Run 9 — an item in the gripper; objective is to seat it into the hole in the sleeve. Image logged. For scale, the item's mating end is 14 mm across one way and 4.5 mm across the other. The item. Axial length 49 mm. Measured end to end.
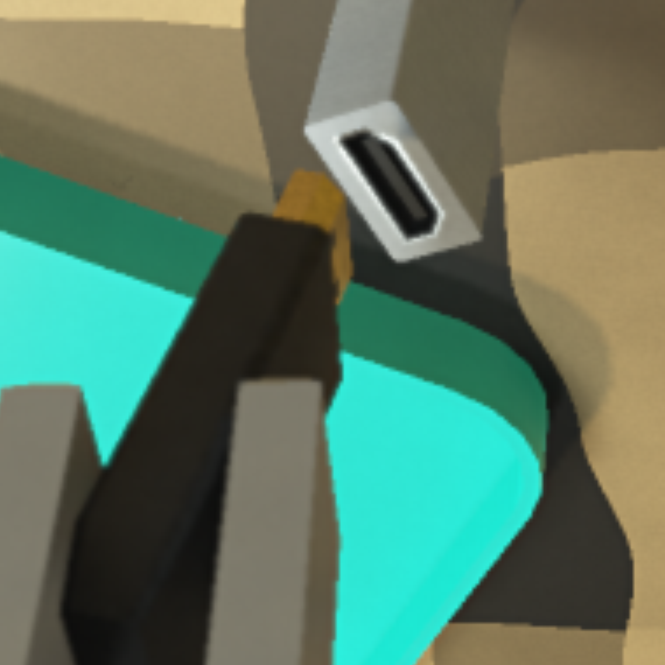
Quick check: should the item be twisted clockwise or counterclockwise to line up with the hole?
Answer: counterclockwise
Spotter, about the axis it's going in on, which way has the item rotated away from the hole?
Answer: Clockwise
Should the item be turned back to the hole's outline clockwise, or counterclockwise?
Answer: counterclockwise
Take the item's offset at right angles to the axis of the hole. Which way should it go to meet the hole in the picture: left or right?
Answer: Right
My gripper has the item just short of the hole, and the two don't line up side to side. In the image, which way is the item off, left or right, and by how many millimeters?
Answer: Left, 5 mm
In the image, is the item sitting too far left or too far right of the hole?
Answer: Left
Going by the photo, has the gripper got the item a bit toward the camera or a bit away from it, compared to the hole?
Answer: A bit toward the camera, 3 mm.
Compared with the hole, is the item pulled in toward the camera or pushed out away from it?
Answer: Pulled in
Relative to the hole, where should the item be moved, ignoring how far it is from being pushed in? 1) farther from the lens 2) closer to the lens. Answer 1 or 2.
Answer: 1
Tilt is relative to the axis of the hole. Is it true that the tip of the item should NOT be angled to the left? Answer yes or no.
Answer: no
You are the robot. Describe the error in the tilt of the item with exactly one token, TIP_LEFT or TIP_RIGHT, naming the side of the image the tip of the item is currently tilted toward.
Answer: TIP_RIGHT
